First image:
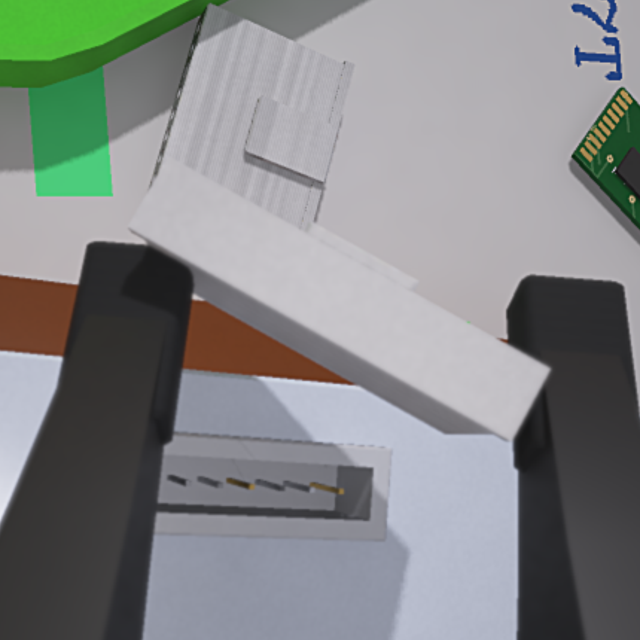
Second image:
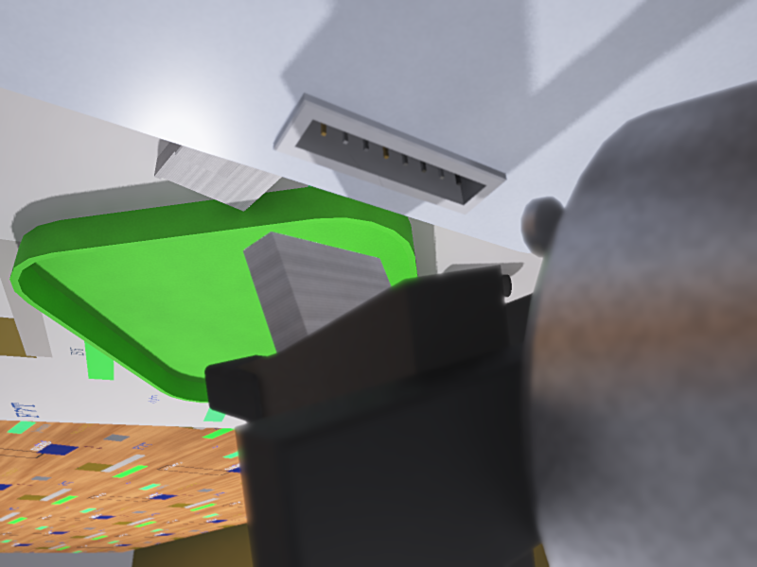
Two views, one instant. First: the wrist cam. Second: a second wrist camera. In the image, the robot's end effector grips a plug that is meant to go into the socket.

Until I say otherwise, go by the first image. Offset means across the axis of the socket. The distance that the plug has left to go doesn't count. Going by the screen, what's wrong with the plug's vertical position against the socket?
It's high
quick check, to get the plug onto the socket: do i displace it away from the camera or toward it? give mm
toward the camera, 7 mm
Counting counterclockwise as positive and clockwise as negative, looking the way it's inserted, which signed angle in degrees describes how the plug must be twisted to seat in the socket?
25°
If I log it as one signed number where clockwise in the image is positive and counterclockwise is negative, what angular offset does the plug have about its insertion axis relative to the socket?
25°
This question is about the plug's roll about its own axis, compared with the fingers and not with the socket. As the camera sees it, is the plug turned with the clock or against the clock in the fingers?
with
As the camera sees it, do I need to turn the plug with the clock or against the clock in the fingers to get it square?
against
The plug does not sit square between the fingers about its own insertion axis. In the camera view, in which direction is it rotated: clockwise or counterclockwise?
Clockwise
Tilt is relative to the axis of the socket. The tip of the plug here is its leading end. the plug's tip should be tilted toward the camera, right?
yes
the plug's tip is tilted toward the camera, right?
no
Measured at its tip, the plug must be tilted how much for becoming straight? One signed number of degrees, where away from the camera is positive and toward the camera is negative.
-21°
